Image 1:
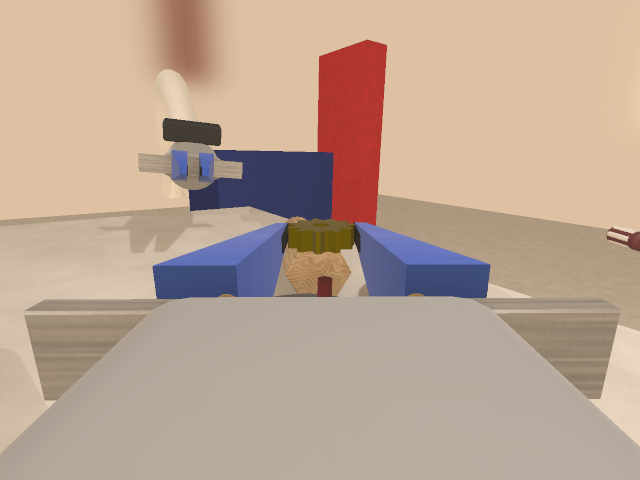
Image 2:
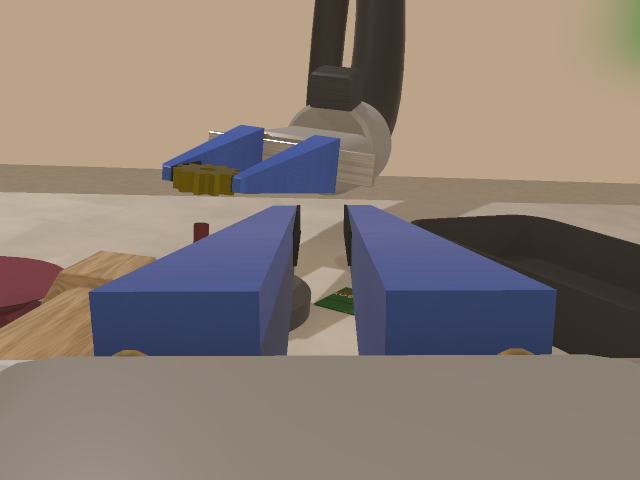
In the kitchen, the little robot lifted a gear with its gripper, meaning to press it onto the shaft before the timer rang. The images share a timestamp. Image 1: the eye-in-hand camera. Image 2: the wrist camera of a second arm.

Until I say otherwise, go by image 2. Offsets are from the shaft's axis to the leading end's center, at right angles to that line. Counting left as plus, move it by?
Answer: 2 mm
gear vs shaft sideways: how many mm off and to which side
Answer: 2 mm, right
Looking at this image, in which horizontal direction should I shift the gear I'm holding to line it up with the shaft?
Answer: To the left.
